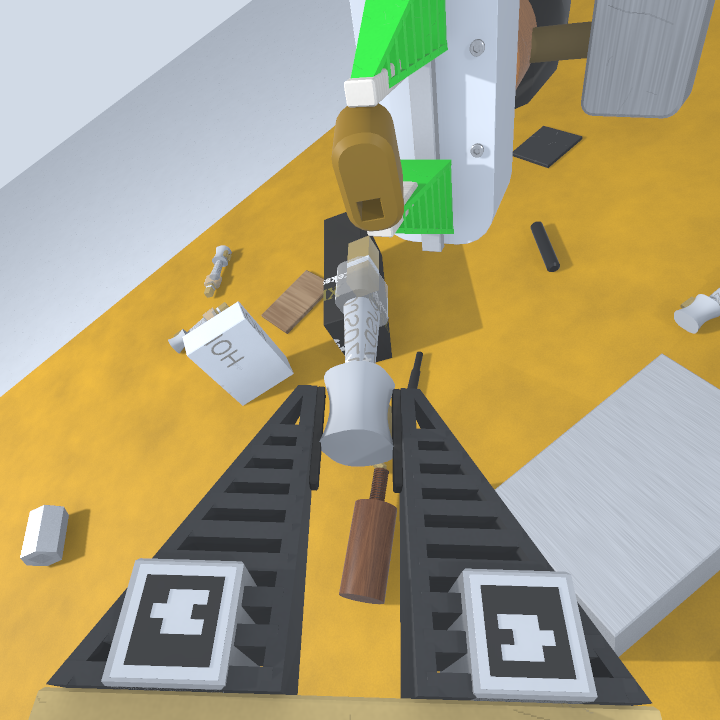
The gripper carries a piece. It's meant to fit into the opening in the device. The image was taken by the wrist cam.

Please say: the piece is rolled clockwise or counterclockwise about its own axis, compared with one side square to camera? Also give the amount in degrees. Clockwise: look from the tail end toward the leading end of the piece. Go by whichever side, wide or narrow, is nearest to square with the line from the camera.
Counterclockwise, 29°

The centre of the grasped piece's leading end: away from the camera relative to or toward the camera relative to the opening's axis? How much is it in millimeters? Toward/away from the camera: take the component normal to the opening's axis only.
Away, 5.1 mm

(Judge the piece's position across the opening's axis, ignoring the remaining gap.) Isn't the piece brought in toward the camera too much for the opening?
No

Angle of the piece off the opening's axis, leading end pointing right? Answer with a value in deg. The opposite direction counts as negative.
0

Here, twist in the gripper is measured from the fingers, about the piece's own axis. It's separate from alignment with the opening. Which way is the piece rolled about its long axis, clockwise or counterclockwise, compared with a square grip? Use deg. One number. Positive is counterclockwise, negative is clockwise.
29

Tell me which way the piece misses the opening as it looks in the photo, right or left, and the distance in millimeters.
Left, 1.6 millimeters

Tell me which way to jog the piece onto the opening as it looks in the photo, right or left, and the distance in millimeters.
Right, 1.6 millimeters

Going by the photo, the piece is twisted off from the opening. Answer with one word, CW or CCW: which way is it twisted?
CCW

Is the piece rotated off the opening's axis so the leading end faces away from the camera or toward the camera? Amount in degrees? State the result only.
0°
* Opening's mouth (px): (370, 210)
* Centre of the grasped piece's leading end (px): (363, 247)
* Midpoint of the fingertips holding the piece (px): (358, 391)
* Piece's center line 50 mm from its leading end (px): (359, 389)
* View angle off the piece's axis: 40°
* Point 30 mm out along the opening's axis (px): (368, 281)
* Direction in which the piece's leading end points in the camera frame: [0.03, -0.80, 0.60]
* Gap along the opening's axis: 10.5 mm
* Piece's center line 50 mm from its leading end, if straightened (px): (359, 389)
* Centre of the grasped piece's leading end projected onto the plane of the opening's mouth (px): (364, 224)
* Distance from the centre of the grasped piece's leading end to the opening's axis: 5.4 mm
